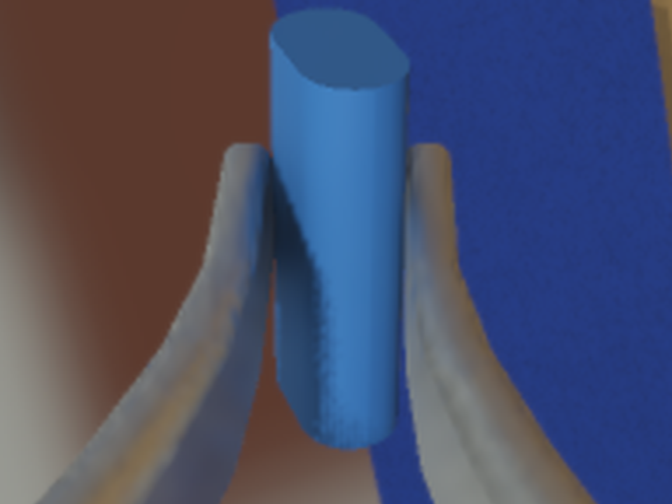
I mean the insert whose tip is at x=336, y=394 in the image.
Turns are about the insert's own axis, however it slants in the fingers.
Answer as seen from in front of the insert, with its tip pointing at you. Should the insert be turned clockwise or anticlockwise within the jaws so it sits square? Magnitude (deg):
23° anticlockwise

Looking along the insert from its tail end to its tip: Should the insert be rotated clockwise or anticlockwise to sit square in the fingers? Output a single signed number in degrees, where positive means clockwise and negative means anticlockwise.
23

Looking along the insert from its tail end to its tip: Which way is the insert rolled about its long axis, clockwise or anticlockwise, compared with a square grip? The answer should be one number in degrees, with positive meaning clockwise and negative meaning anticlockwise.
-23

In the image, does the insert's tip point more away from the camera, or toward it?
Away
